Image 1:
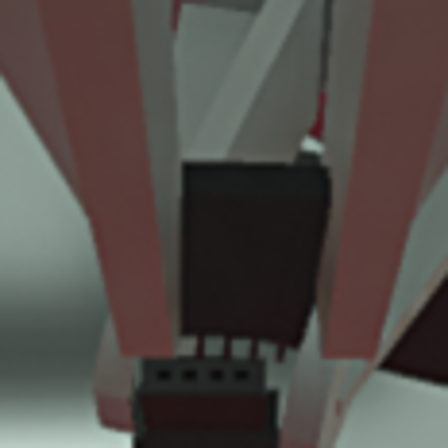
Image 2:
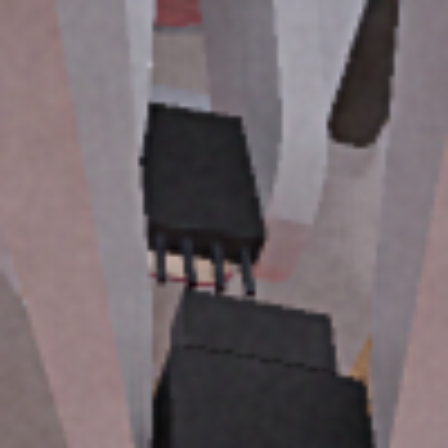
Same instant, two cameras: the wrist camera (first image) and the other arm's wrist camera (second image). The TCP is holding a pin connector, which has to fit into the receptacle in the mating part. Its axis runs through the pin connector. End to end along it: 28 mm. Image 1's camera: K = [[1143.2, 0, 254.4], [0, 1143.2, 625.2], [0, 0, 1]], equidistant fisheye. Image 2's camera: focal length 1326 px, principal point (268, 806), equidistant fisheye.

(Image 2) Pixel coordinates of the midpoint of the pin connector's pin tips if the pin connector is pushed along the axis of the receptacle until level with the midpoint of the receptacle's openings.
(207, 310)
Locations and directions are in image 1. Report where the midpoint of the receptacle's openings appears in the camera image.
(203, 374)
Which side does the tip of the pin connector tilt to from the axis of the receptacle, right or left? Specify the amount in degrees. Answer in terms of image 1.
3° left
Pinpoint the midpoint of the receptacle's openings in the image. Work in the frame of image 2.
(249, 319)
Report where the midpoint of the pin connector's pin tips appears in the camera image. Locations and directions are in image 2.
(206, 287)
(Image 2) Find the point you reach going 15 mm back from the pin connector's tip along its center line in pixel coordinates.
(192, 191)
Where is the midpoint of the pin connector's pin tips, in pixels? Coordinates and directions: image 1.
(239, 357)
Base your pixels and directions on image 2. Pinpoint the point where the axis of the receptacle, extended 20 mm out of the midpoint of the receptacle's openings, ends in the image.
(240, 182)
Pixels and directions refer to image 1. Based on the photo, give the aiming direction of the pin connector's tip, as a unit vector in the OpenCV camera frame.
[-0.06, 0.26, 0.96]
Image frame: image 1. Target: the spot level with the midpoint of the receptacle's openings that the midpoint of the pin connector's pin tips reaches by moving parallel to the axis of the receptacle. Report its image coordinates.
(239, 373)
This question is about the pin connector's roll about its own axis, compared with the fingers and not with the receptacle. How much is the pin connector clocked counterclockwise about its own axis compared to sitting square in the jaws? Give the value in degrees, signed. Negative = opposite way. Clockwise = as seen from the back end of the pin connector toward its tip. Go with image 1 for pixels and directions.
0
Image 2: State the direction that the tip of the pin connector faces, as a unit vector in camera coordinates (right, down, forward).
[0.12, 0.86, -0.50]
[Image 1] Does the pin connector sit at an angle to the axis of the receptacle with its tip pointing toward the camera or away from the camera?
away
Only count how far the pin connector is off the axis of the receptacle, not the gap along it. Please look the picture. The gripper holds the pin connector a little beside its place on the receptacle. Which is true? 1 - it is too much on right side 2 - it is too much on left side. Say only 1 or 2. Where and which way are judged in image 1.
1
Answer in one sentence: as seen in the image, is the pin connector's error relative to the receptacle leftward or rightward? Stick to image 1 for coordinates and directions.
Its error is rightward.
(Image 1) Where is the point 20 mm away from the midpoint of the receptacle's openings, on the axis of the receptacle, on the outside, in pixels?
(194, 251)
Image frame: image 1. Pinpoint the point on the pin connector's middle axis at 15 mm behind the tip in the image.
(247, 272)
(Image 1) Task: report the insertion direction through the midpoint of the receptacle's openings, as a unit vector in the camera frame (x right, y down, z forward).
[-0.01, 0.32, 0.95]
